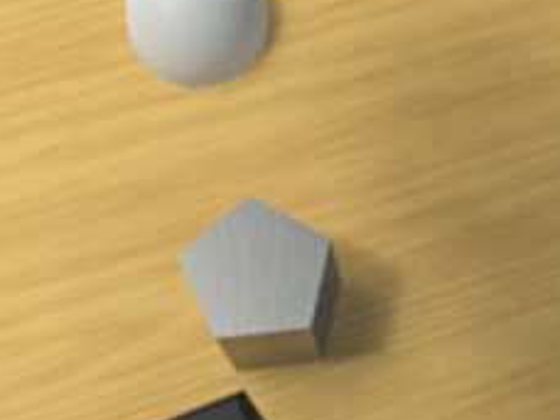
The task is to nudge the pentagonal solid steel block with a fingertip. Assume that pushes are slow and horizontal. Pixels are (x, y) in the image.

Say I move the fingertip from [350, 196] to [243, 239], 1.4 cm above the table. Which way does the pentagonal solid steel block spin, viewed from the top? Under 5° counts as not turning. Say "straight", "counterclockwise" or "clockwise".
counterclockwise
